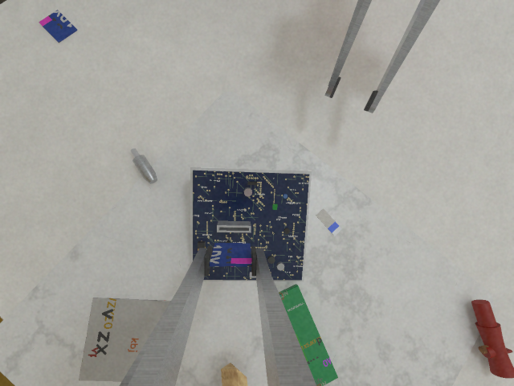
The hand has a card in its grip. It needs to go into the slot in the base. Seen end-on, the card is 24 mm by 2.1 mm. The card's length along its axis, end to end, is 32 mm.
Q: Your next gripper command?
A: It's lined up and straight, so push it straight in.
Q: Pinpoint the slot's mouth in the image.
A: (233, 229)
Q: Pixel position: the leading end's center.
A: (232, 244)
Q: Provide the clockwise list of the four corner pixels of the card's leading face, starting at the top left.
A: (215, 242), (250, 243), (249, 245), (215, 245)
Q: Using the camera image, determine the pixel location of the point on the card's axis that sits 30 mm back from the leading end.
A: (230, 263)
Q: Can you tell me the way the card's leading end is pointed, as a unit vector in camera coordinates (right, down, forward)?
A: [-0.06, -0.16, 0.98]
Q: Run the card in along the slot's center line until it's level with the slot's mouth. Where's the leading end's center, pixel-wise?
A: (233, 229)
